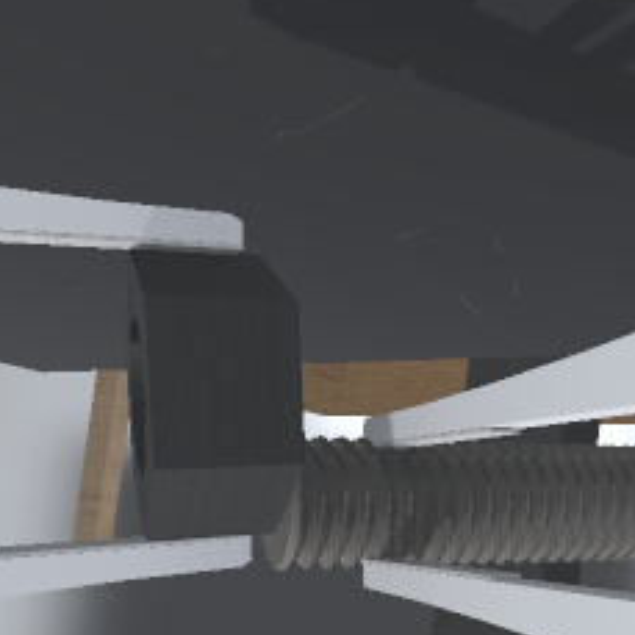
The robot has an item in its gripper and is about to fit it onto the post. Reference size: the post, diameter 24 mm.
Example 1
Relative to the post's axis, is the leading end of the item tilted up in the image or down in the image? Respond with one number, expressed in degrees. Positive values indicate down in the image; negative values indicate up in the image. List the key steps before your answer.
Leading end at (269, 395)
20 mm back along its center line: (140, 396)
If it were straight, that would be at (139, 389)
The difference has a component of 7.8 px down in the image
At about 6.65 px/mm, that's 7.8 / 6.65 = 1.2 mm
Its back end leans asin(1.2 / 20) = 3° that way, so its leading end points up in the image
Final answer: -3
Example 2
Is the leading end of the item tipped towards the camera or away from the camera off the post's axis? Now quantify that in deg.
0 degrees
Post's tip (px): (274, 503)
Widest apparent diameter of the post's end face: 127 px
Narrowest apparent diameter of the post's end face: 31 px
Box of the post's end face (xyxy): [259, 439, 291, 566]
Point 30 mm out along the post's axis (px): (87, 502)
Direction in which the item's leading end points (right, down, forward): [0.93, -0.06, 0.36]
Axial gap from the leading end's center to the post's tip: 2.7 mm
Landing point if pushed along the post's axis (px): (285, 396)
